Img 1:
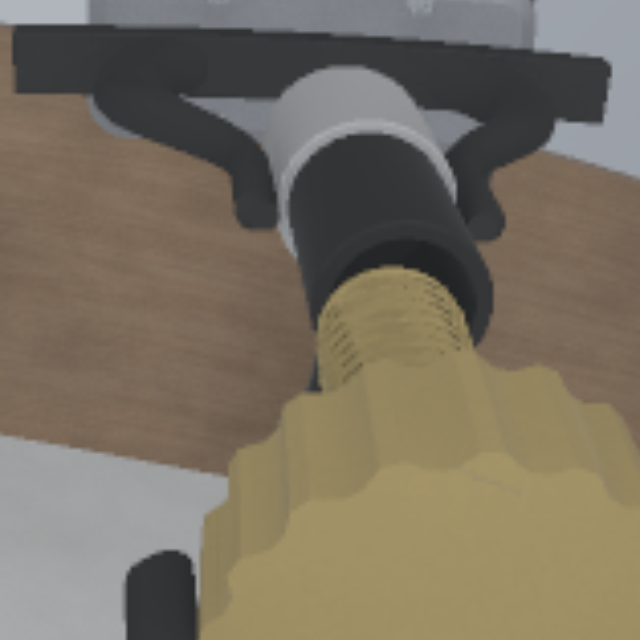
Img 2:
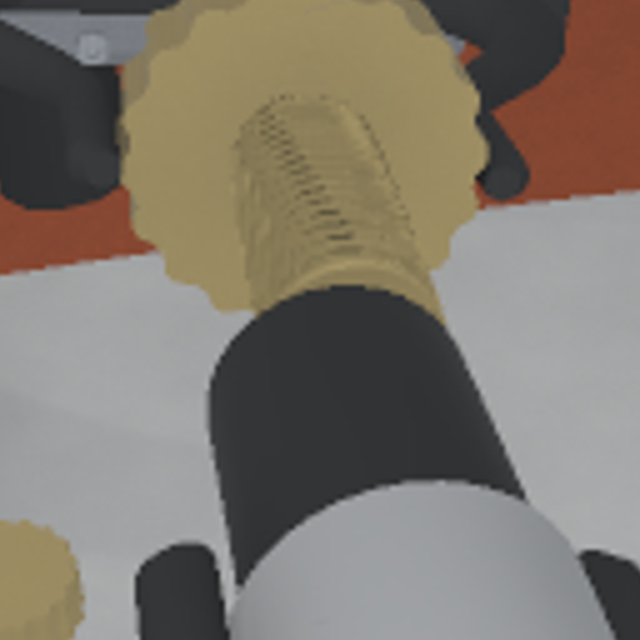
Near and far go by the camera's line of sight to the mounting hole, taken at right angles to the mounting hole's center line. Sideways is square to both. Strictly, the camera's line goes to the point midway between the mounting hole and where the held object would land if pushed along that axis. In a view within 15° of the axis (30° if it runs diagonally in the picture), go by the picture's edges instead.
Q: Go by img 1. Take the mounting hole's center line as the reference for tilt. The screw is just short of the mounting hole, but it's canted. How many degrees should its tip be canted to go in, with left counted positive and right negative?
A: +2°
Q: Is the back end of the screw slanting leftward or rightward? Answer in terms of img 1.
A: It slants leftward.
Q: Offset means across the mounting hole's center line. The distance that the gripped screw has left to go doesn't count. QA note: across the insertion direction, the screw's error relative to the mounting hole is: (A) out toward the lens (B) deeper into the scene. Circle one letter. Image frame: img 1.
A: A
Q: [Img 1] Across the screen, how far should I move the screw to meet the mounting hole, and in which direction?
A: 2.2 mm to the right
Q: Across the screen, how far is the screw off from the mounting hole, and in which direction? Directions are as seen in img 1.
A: 2.2 mm to the left
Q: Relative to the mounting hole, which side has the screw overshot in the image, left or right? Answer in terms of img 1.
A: Left
